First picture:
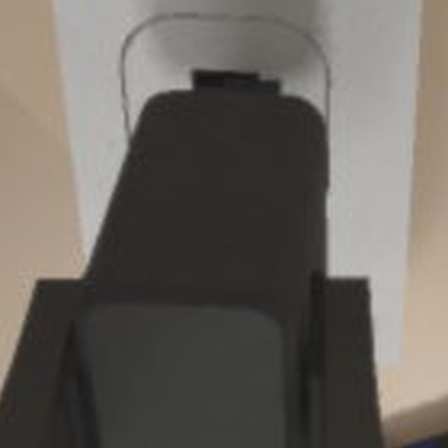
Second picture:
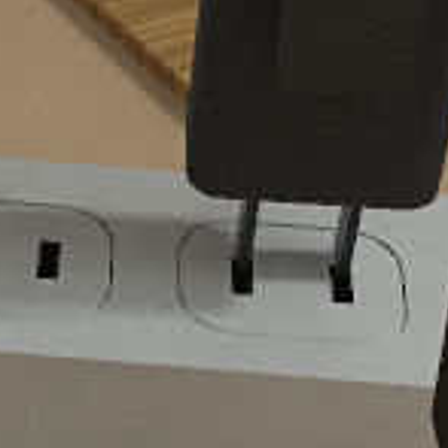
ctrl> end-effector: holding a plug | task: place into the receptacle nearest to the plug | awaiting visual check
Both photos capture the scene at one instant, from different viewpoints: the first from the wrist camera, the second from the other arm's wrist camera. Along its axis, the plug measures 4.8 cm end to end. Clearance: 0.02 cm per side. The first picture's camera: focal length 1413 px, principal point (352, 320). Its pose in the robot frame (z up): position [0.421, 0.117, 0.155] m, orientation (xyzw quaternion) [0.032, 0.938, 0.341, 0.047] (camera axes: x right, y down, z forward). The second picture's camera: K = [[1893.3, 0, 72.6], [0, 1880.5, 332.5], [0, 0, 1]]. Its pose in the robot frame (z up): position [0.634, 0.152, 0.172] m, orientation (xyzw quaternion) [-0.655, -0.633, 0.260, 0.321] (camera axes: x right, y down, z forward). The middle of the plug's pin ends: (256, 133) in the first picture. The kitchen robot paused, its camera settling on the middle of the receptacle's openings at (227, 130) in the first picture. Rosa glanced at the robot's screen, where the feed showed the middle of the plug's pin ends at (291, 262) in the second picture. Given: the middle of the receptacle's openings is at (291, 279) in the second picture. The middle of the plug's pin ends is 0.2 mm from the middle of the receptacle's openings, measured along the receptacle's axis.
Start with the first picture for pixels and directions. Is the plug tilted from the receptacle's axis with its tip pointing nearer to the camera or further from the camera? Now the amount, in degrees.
1 degree further
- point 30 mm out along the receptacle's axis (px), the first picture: (186, 297)
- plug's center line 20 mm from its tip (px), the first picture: (233, 237)
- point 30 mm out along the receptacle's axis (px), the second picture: (328, 84)
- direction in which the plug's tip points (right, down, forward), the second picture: [-0.06, 0.75, 0.66]
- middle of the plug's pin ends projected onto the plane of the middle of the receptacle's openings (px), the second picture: (291, 263)
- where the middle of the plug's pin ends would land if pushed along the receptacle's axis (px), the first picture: (256, 132)

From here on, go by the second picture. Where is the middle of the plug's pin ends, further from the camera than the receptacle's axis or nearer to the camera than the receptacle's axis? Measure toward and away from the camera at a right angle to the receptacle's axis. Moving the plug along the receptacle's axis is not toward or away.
further
